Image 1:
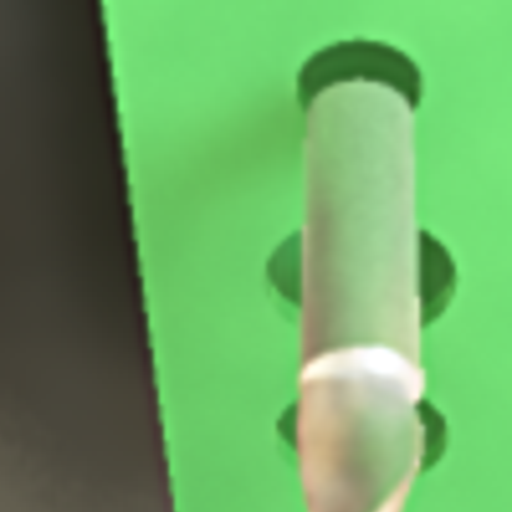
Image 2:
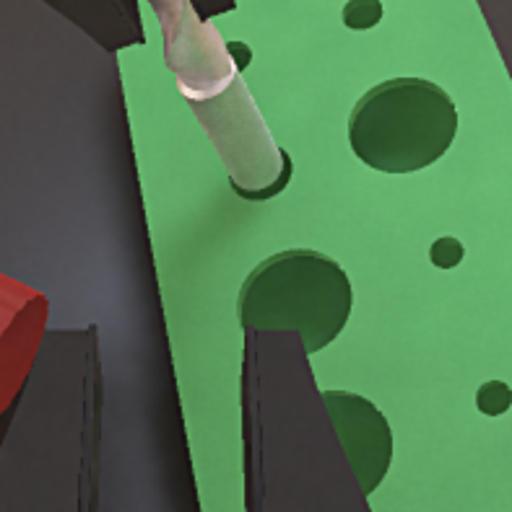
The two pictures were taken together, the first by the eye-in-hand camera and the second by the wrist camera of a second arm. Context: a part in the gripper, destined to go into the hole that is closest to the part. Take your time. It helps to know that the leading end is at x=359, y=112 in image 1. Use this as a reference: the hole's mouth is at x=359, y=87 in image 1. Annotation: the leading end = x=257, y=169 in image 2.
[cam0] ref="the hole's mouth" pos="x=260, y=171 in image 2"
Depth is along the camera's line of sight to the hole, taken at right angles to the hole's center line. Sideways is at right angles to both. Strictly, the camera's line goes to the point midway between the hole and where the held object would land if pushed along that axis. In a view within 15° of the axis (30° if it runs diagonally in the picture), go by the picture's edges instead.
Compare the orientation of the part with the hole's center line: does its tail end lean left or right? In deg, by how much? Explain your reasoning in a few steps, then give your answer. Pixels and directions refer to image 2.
Leading end at x=257, y=169
50 mm back along its center line: x=179, y=25
If it were straight, that would be at x=178, y=25
The difference has a component of 0.6 px right
At about 6.04 px/mm, that's 0.6 / 6.04 = 0.1 mm
Its tail end leans asin(0.1 / 50) = 0° that way
Final answer: 0 deg
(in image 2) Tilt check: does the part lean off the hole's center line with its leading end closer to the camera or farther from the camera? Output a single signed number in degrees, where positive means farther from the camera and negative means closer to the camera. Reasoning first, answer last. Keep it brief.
If it were straight, the part would be seen about 33° from end-on
It's seen about 33° from end-on
Its tail end leans 33 - 33 = 0°
Final answer: 0
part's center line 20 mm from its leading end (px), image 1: x=359, y=257
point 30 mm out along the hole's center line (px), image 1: x=359, y=309
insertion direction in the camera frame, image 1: [0.00, -0.69, 0.72]
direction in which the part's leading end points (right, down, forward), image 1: [0.00, -0.69, 0.72]
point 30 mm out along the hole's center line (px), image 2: x=217, y=94
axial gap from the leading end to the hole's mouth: 2.8 mm
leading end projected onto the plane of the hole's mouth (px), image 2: x=261, y=175
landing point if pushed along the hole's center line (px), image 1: x=359, y=94
